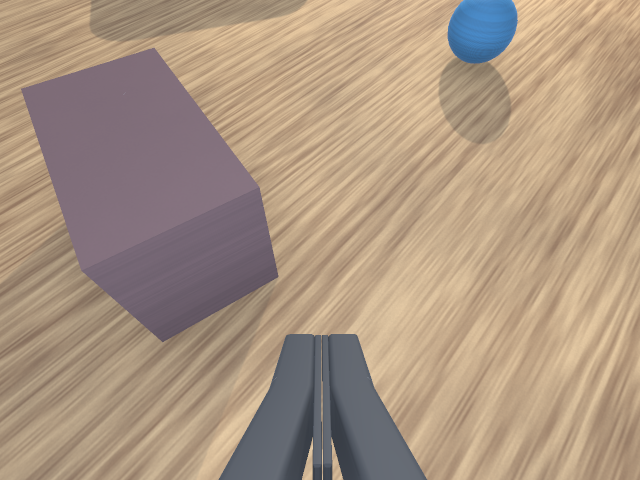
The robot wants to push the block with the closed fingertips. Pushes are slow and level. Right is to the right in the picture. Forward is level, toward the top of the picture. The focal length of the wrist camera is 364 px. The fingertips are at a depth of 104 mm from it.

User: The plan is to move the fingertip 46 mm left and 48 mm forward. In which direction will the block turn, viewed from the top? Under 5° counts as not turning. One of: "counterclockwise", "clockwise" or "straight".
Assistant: straight

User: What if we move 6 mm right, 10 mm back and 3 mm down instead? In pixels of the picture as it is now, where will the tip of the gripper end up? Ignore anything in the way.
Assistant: (342, 394)

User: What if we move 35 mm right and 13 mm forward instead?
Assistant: (436, 312)

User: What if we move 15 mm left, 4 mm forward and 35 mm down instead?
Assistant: (280, 371)
